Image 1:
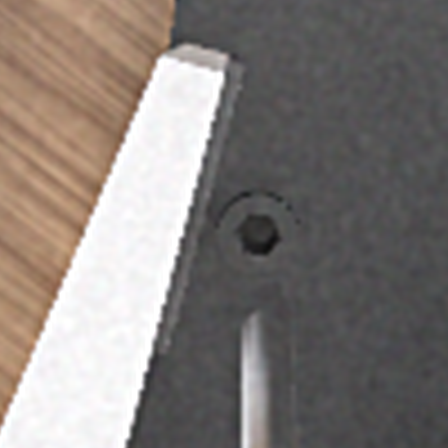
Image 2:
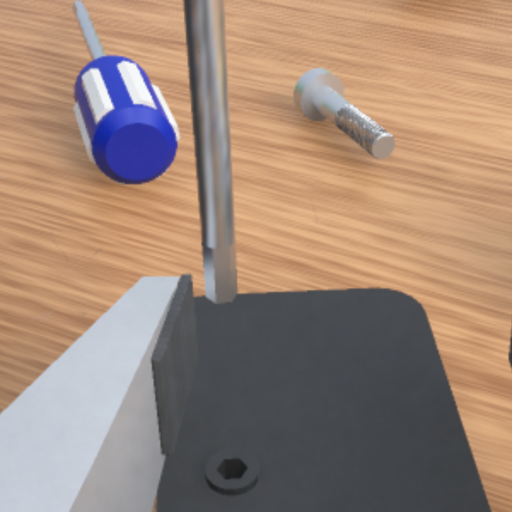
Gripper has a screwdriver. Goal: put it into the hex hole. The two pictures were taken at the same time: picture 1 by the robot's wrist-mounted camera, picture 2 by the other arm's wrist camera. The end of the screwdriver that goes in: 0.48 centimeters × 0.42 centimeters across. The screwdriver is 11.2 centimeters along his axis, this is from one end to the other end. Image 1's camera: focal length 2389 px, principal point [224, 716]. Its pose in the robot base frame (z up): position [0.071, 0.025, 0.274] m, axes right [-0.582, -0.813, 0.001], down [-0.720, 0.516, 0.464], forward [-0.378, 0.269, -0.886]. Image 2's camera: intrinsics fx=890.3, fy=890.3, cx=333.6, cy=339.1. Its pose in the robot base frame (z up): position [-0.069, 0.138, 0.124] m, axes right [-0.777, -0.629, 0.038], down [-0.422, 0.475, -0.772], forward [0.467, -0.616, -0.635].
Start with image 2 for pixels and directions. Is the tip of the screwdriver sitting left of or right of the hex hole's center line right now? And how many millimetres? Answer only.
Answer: 0.2 mm left
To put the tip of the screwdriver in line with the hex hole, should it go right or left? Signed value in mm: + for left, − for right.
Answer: -0.2
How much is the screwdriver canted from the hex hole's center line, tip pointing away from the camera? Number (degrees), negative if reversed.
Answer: 0
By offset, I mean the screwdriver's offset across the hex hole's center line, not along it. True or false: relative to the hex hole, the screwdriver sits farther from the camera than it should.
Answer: True
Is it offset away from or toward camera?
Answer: Away
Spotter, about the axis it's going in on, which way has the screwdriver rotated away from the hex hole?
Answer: Counterclockwise
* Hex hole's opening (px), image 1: [258, 235]
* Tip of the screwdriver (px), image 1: [265, 302]
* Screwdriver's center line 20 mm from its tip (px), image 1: [267, 369]
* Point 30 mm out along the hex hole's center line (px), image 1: [262, 319]
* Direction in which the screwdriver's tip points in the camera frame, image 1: [0.01, -0.46, 0.89]
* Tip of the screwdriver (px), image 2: [221, 296]
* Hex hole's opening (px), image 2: [232, 468]
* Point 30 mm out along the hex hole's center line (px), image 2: [225, 331]
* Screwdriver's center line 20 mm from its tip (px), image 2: [214, 176]
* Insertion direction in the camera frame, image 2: [-0.04, 0.77, 0.63]
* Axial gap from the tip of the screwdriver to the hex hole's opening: 34.3 mm
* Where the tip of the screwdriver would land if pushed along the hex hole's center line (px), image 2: [230, 455]
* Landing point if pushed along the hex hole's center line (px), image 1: [260, 207]
